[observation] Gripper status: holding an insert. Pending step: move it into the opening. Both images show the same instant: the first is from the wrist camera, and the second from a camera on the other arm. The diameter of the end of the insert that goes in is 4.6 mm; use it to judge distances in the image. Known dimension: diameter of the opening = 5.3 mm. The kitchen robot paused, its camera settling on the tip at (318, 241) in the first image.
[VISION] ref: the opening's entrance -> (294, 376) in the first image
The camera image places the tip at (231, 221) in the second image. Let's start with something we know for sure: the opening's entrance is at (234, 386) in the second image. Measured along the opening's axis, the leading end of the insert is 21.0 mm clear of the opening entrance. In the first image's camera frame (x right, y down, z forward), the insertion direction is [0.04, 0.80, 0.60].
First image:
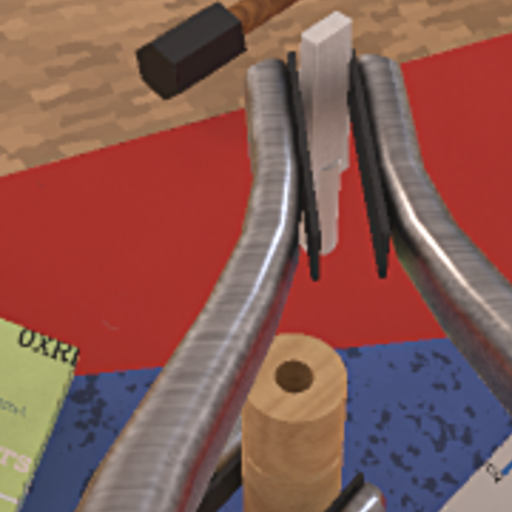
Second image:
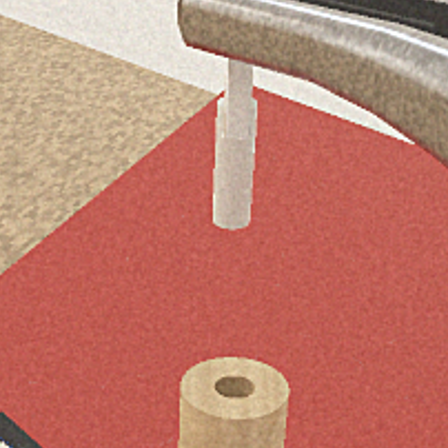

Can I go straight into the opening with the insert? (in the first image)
No. Shift the insert 0.25 cm left and 0.49 cm toward the camera. Then guide it straight in.
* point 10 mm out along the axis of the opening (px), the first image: (295, 328)
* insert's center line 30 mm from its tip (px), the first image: (325, 61)
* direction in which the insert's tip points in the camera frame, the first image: [0.04, 0.80, 0.60]
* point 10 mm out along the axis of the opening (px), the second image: (238, 320)
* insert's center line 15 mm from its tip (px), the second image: (237, 102)
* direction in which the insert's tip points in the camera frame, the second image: [0.00, 0.82, 0.57]
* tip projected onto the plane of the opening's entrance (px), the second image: (223, 363)
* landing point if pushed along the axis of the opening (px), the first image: (313, 347)
